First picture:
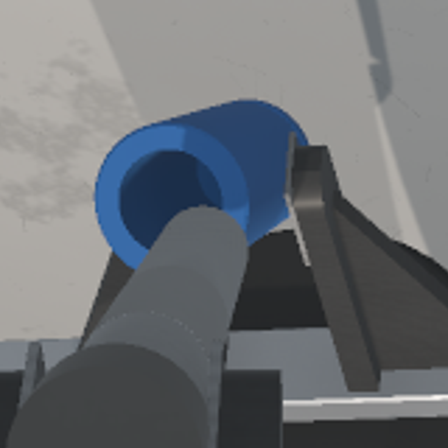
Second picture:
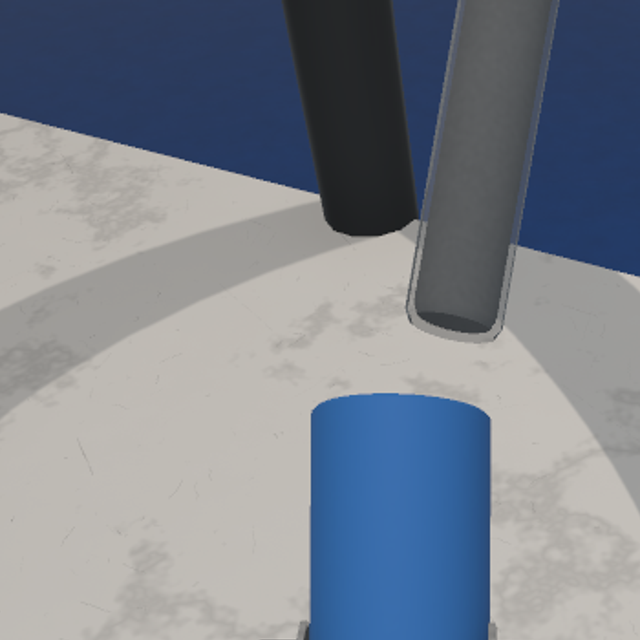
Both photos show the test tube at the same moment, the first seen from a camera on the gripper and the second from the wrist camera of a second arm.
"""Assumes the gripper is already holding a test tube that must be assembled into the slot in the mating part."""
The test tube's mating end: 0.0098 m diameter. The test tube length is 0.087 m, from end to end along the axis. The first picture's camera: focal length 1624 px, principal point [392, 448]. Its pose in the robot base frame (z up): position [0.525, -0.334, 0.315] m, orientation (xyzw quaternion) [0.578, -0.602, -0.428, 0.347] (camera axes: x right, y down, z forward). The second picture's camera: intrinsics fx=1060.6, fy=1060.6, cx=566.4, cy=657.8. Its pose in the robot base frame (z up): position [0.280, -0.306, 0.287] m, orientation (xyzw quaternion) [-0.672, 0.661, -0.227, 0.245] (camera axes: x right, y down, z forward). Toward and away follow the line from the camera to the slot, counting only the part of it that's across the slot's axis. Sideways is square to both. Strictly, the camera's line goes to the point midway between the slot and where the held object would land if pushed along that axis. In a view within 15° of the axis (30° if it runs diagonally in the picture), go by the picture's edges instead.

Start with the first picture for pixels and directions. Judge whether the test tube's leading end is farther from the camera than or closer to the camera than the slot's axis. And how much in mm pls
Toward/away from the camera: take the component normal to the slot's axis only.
closer, 3.0 mm
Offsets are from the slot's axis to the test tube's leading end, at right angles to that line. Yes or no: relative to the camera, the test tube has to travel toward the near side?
No
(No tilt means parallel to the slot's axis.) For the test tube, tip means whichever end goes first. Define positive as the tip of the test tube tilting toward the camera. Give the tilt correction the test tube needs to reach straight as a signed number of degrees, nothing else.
8
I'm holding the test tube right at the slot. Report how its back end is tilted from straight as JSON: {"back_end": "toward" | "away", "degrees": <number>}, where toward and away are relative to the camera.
{"back_end": "toward", "degrees": 8}
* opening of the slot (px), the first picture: [170, 203]
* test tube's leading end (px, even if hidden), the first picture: [204, 249]
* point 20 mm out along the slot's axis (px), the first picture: [121, 226]
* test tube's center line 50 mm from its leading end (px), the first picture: [162, 339]
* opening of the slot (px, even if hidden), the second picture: [402, 414]
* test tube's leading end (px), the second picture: [452, 328]
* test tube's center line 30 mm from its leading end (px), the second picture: [503, 30]
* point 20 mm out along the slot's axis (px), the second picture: [403, 221]
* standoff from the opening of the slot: 7.6 mm
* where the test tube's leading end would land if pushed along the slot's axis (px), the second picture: [451, 405]
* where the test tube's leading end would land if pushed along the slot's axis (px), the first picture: [219, 239]
